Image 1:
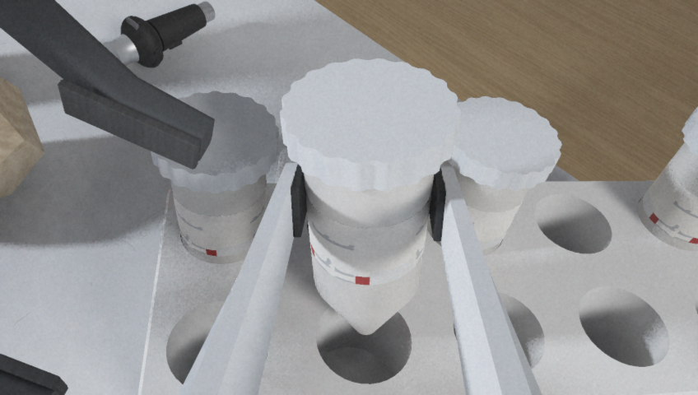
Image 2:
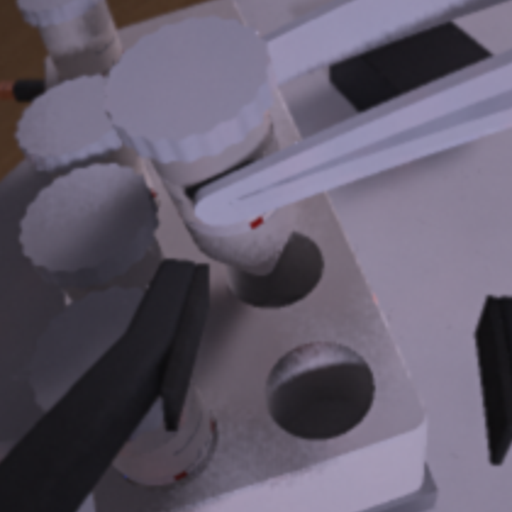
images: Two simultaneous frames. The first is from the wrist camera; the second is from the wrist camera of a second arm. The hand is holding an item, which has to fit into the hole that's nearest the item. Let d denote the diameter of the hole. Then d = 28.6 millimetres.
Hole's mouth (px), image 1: (364, 337)
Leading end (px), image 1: (365, 324)
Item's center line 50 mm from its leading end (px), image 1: (367, 206)
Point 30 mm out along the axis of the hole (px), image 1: (379, 280)
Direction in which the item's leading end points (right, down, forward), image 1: [0.02, 0.71, 0.71]
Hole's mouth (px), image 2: (274, 267)
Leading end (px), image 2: (262, 265)
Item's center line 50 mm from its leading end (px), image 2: (219, 158)
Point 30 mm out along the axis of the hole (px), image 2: (256, 197)
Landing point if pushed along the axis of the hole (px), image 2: (263, 269)
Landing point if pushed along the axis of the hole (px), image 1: (364, 327)
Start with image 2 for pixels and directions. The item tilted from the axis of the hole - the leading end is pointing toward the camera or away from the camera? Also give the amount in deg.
Away, 7°
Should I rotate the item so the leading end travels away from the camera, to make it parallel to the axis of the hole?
No
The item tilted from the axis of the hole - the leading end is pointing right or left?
Right
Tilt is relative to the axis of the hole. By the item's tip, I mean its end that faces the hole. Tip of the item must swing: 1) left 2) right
1
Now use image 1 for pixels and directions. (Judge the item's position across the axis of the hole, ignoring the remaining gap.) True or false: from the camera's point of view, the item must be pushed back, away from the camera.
False
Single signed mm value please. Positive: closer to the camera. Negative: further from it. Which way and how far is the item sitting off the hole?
-3.2
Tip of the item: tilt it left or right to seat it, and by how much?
Left by 8°
